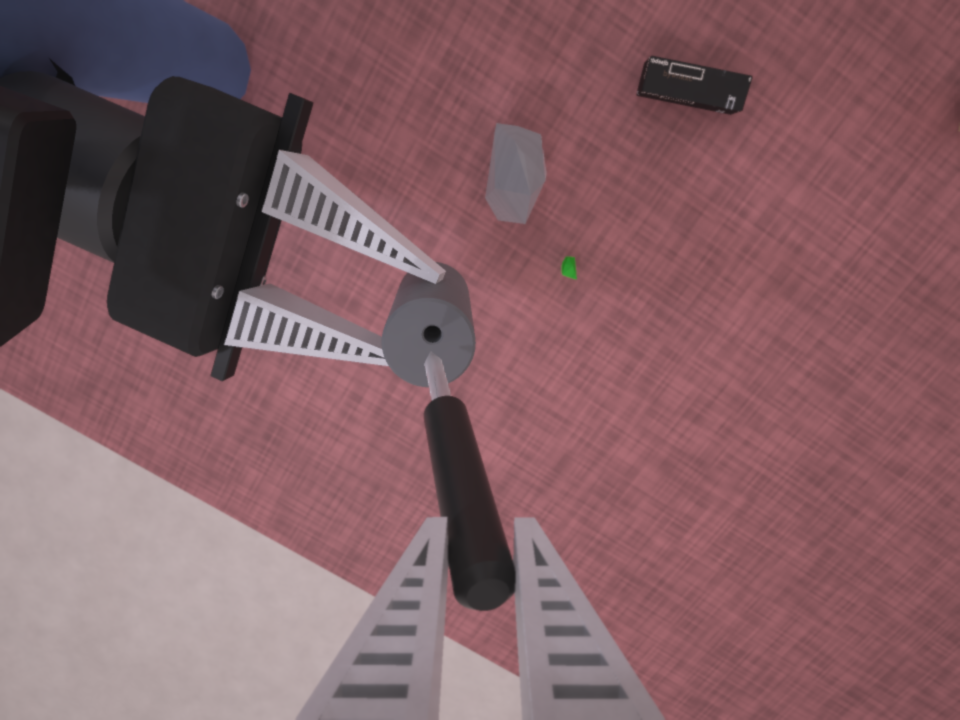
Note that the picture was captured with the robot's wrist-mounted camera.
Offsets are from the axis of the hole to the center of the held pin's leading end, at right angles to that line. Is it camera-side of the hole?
No.
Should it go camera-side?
Yes.
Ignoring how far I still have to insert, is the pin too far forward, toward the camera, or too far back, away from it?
It's too far back.
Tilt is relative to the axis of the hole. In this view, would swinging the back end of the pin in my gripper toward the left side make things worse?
No
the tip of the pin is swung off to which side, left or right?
left
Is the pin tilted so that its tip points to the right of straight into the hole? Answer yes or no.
no
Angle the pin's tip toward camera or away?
away
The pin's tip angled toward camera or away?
toward
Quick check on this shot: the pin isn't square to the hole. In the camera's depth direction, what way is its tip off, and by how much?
Toward the camera, 6°
